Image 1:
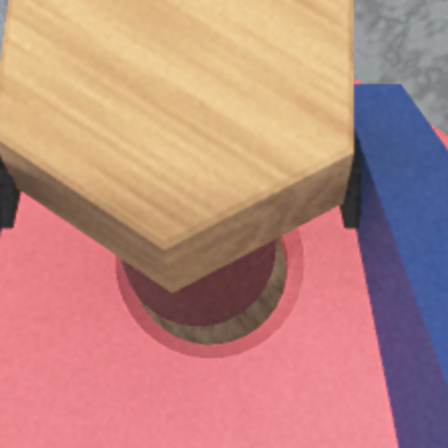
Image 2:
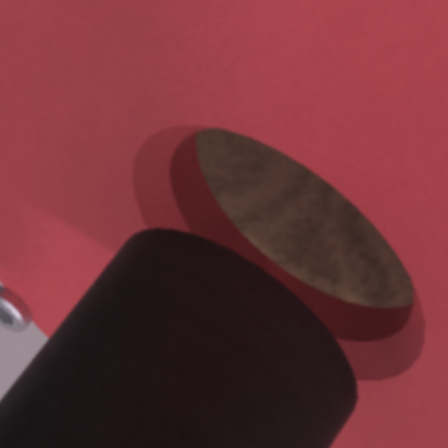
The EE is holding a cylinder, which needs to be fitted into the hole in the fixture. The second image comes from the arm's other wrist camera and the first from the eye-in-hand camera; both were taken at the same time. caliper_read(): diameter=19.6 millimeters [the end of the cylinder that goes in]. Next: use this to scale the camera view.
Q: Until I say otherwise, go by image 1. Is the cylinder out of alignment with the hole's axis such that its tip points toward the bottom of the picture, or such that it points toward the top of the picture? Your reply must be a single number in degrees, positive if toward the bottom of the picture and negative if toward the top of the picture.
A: 0
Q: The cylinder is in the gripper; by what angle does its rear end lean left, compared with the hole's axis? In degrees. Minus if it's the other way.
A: +2
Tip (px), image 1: [198, 245]
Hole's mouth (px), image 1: [209, 258]
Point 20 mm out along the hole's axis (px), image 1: [212, 219]
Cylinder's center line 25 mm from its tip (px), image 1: [192, 190]
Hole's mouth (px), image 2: [272, 256]
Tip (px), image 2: [235, 329]
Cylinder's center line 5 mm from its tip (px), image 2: [196, 382]
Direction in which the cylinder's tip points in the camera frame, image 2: [0.57, -0.62, 0.54]
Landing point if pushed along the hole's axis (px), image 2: [279, 271]
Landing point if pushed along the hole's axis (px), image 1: [197, 256]
